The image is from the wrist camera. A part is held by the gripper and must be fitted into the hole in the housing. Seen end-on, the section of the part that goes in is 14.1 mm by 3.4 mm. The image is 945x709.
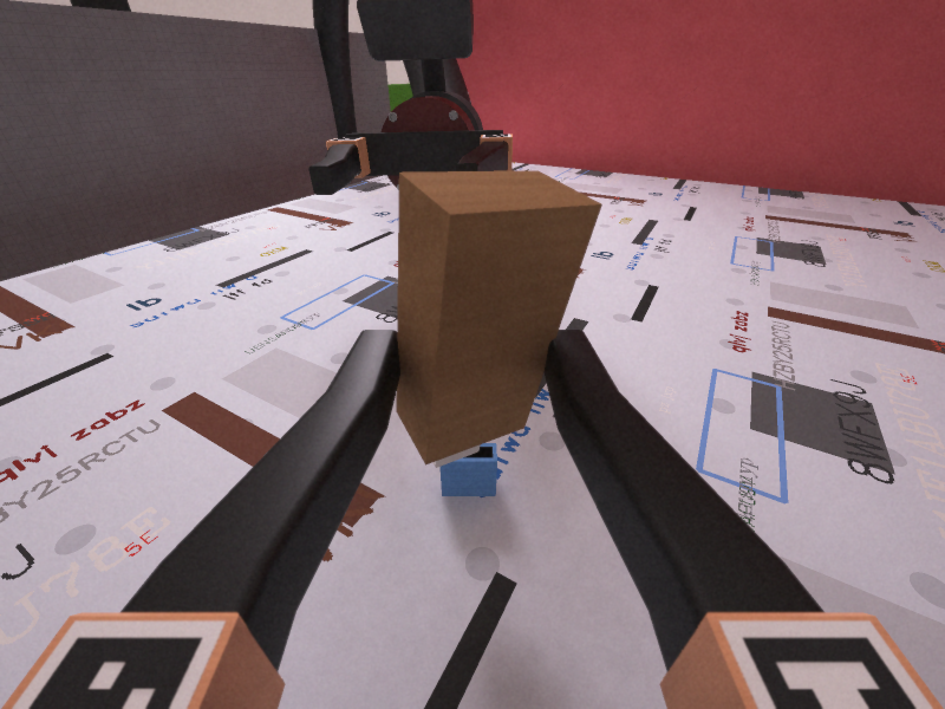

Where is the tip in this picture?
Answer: (454, 455)
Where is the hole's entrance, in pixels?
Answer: (468, 452)
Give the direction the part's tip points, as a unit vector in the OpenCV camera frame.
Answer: [-0.14, 0.77, 0.62]
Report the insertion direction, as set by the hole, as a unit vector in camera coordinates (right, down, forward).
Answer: [0.00, 0.82, 0.57]
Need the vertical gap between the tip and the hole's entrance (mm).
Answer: 11.7
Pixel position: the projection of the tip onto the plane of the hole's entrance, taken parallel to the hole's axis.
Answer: (455, 482)
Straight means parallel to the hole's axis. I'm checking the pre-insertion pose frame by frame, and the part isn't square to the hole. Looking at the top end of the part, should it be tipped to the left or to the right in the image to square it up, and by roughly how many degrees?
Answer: To the left, about 8°
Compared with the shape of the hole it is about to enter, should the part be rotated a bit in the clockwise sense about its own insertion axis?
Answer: Yes
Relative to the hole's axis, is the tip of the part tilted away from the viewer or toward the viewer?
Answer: Away
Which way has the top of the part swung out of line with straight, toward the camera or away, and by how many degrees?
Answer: Toward the camera, 4°
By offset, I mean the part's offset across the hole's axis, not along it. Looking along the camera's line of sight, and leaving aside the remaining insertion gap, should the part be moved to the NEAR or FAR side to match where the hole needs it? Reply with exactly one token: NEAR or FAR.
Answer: FAR
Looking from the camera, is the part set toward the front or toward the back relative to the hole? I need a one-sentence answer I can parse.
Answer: It is set toward the front.
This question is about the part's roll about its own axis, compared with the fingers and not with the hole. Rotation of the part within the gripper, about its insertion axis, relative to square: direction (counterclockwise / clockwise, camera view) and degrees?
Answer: counterclockwise, 30°
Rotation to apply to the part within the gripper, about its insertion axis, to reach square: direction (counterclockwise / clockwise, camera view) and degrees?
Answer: clockwise, 30°
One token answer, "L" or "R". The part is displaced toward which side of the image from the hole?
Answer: L
